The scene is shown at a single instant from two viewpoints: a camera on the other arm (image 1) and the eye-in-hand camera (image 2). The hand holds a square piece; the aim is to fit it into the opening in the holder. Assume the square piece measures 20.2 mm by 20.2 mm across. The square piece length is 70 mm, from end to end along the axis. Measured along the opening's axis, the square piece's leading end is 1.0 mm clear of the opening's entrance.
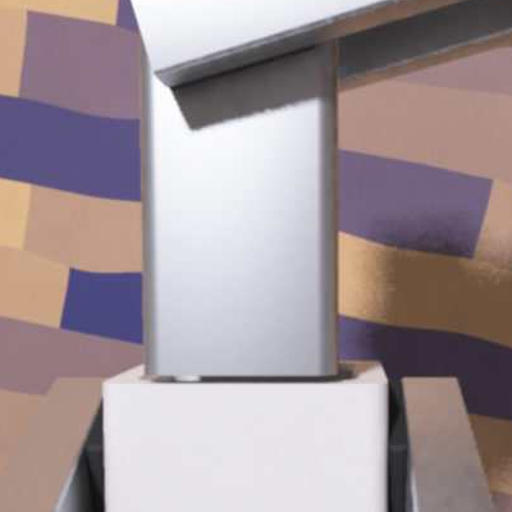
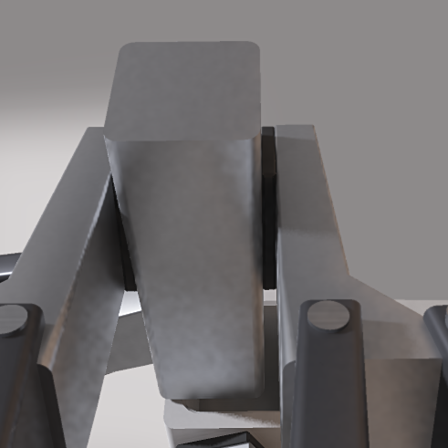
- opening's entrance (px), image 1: (255, 370)
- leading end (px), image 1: (247, 367)
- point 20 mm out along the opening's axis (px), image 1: (254, 199)
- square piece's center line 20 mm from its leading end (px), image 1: (246, 186)
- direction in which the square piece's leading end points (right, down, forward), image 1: [0.00, 1.00, 0.08]
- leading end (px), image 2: (213, 350)
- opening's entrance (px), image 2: (244, 353)
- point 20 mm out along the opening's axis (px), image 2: (241, 298)
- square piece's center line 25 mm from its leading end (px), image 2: (205, 277)
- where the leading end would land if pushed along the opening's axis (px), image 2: (213, 352)
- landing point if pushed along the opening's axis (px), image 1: (247, 375)
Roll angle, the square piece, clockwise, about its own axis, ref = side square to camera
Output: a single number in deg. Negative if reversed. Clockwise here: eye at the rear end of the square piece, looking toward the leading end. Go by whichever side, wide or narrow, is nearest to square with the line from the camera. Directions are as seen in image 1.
5
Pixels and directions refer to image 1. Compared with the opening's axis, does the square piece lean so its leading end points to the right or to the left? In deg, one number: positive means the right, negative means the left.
0
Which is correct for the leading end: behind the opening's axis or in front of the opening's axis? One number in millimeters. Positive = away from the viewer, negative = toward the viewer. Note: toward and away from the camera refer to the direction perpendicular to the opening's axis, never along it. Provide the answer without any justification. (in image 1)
-6
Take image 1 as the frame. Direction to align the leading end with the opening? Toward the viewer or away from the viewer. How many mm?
6 mm away
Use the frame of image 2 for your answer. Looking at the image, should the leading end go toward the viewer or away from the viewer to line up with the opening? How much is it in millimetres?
1 mm toward
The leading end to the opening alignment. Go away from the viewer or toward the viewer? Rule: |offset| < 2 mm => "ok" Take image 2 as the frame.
ok
